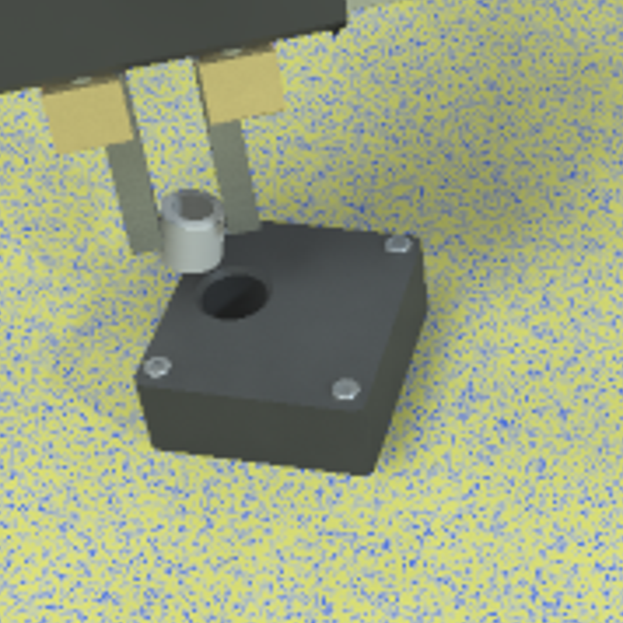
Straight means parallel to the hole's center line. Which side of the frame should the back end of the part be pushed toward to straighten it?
Left

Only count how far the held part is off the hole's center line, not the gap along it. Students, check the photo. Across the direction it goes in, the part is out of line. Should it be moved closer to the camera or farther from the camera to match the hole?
Closer

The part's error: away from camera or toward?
Away from the camera.

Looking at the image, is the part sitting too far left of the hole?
Yes
